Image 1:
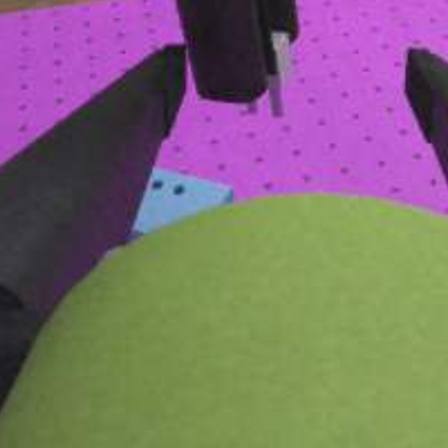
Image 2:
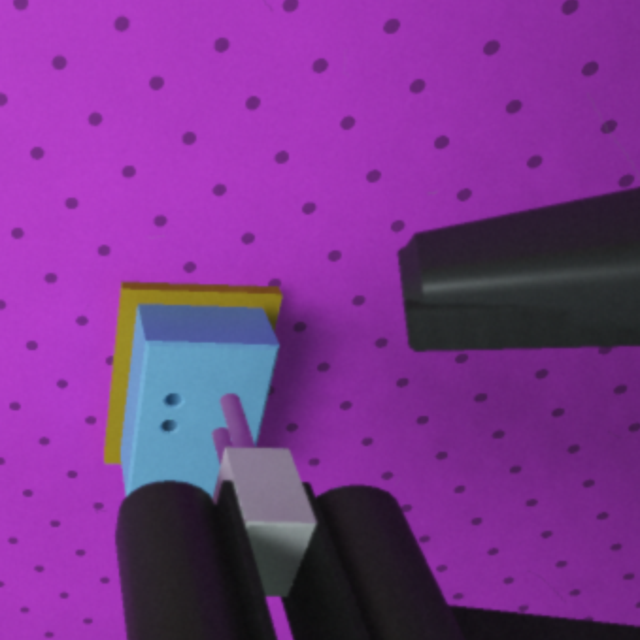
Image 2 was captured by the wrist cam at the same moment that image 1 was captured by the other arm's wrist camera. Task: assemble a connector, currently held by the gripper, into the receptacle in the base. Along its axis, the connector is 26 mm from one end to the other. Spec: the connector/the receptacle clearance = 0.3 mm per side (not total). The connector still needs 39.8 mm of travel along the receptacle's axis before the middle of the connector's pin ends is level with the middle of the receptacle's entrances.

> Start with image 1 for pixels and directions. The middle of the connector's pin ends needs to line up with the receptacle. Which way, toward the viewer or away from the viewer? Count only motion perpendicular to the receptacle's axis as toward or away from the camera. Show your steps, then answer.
Image 1: tip at (265,112), receptacle at (167,187)
Image 2: tip at (225,417), receptacle at (171,414)
Let g be the gap along the axis, d the offset away from image 1's camera, and s the offset to the right in image 1
s ≈ 32.4 mm
In image 1 it looks 16.3 mm out along the axis: 0.72 g + 0.69 d - 0.06 s = 16.3
In image 2 it looks 8.3 mm across the axis (right is positive): -0.98 d - 0.2 s = 8.3
Solving: g = 39.8 mm, d = -15.1 mm
Final answer: Away
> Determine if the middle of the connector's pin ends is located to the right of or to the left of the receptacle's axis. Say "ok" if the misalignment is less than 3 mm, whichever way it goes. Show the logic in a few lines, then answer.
Tip at (265,112), receptacle at (167,187)
Gap along the axis ≈ 39.8 mm
Pushed straight in, it lands at (269,208)
Its miss has a component of 99.3 px to the right
Scale that way ≈ 3.07 px/mm
Offset = 99.3 / 3.07 = 32.3 mm
Final answer: Right
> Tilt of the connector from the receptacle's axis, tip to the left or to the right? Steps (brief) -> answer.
Tip at (265,112)
10 mm back along its center line: (260,85)
If it were straight, that would be at (263,85)
The difference has a component of 3.3 px to the left
At about 3.54 px/mm, that's 3.3 / 3.54 = 0.9 mm
Its tail end leans asin(0.9 / 10) = 5° that way, so its tip points to the right
Final answer: Right
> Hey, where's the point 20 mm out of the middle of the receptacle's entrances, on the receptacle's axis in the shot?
(160,142)
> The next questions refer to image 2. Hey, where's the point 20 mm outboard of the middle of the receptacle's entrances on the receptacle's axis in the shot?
(186,480)
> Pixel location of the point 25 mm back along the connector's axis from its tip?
(267,557)
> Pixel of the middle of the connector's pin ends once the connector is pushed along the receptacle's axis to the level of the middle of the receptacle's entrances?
(184,284)
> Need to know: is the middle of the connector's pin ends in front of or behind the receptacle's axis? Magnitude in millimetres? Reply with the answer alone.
In front, 34.5 mm
